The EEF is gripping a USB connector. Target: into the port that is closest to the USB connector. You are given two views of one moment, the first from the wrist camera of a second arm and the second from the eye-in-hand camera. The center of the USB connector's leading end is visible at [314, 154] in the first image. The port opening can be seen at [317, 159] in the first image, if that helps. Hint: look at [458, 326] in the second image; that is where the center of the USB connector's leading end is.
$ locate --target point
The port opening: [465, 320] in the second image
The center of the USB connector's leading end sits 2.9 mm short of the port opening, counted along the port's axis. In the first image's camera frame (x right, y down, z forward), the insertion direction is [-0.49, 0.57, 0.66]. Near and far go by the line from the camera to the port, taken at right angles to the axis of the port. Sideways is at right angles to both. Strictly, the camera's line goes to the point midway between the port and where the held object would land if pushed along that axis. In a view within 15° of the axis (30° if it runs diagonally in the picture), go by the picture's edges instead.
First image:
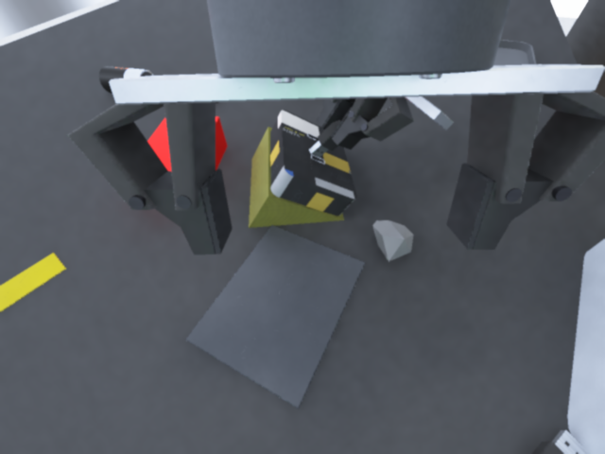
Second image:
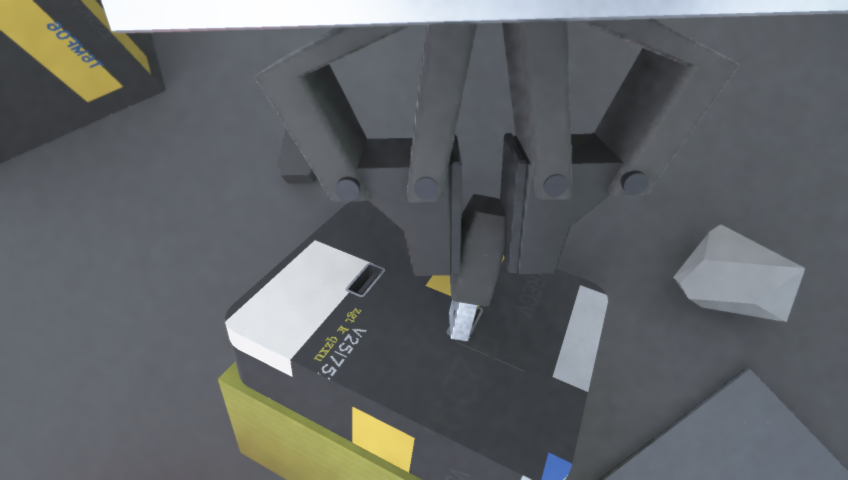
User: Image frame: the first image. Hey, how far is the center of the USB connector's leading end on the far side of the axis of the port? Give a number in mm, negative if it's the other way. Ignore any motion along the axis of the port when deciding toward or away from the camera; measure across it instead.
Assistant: -2
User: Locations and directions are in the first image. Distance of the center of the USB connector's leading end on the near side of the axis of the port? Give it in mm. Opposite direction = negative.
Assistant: 2
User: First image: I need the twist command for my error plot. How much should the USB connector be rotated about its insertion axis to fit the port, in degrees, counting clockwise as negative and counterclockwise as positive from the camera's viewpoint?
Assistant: -22°
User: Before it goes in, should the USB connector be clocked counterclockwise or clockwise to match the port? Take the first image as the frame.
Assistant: clockwise
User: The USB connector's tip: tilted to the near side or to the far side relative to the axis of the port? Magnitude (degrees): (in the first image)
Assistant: 8° to the near side
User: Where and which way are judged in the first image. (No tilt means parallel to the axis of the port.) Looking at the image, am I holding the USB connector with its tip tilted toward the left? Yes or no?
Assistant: Yes
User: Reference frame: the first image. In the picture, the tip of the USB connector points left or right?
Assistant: left
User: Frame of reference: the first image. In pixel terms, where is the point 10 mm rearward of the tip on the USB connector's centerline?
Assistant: [322, 146]
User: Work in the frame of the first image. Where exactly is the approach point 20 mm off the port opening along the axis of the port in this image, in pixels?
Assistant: [330, 140]
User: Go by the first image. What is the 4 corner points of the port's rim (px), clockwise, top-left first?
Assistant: [311, 154], [323, 160], [324, 163], [311, 158]
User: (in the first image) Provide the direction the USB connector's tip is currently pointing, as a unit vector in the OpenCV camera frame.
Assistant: [-0.70, 0.51, 0.51]
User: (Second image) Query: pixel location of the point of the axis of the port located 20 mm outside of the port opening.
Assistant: [477, 266]
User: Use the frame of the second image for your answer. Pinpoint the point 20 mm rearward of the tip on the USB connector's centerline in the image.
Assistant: [475, 258]
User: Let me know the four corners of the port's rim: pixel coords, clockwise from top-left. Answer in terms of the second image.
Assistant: [465, 303], [481, 309], [465, 340], [448, 332]
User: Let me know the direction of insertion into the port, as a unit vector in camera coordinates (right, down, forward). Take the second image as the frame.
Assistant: [-0.10, 0.77, 0.63]
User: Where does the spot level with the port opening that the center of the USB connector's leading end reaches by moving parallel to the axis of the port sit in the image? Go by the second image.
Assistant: [456, 333]
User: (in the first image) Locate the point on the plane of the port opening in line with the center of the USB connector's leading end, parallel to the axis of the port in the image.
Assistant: [312, 156]
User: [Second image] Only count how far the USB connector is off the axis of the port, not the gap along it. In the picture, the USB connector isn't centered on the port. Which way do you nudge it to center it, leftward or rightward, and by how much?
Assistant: Rightward, 2 mm
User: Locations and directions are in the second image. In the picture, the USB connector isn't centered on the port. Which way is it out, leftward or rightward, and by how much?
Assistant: Leftward, 2 mm
